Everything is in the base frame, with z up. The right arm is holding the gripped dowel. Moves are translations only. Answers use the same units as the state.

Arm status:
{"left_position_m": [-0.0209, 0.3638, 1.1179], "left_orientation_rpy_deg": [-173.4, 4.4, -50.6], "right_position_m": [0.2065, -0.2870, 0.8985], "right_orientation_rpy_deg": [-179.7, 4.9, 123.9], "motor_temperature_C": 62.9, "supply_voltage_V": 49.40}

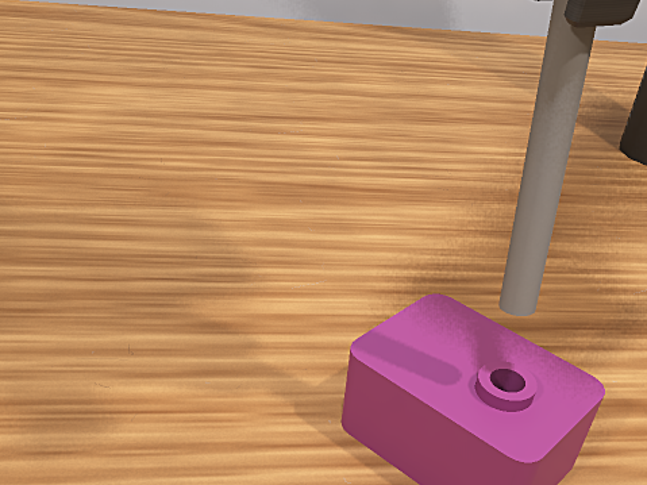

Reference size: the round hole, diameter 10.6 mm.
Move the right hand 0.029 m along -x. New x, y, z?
[0.1775, -0.2870, 0.8985]
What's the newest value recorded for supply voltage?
49.40 V
